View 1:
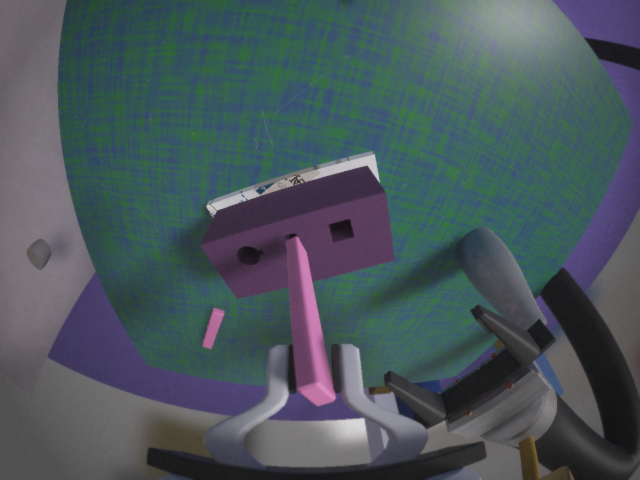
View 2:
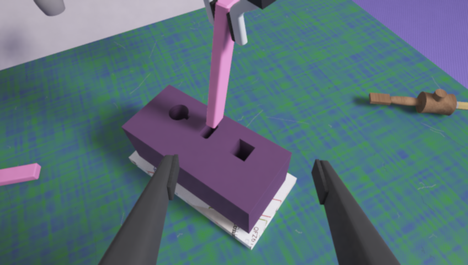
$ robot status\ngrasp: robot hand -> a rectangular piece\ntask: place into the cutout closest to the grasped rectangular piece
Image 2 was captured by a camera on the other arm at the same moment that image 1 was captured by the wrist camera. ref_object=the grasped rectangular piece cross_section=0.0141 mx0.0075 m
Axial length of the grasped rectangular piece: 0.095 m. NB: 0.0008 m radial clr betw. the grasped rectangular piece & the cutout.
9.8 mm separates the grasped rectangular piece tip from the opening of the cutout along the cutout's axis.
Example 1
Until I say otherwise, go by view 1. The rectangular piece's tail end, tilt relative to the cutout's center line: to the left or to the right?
Right

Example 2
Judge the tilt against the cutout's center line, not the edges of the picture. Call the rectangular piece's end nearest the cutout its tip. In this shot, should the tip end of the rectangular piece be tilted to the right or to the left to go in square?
It should be tilted to the right.

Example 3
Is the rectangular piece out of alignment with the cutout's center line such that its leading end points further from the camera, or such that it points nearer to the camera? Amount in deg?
10° further

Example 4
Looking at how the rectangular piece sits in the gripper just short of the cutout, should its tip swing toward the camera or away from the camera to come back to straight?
Its tip should swing 10° toward the camera.

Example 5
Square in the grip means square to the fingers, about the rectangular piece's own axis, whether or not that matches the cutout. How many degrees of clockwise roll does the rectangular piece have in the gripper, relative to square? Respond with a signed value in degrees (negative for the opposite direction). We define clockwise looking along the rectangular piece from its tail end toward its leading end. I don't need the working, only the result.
-24

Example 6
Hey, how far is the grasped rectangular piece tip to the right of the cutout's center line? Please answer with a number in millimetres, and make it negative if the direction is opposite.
+2.2

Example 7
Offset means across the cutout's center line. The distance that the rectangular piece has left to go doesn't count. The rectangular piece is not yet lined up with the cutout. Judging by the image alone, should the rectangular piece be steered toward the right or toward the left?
Toward the left

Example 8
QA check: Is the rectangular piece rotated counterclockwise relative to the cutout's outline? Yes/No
Yes

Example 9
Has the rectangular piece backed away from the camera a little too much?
No

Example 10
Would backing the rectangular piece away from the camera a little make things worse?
No
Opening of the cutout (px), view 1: (293, 243)
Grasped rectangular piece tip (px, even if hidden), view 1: (296, 247)
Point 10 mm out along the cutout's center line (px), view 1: (292, 253)
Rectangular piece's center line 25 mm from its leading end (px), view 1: (299, 270)
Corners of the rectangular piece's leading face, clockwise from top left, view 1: (287, 241), (296, 236), (305, 253), (296, 257)
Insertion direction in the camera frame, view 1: [-0.08, -0.59, 0.80]
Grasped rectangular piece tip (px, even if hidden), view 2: (214, 121)
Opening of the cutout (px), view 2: (208, 130)
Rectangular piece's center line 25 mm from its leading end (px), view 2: (217, 97)
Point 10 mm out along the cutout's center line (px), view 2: (207, 122)
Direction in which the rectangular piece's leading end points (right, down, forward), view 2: [-0.13, 0.60, 0.79]
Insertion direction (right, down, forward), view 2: [0.04, 0.57, 0.82]
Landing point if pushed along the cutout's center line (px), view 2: (215, 128)
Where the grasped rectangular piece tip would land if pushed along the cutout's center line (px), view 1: (296, 237)
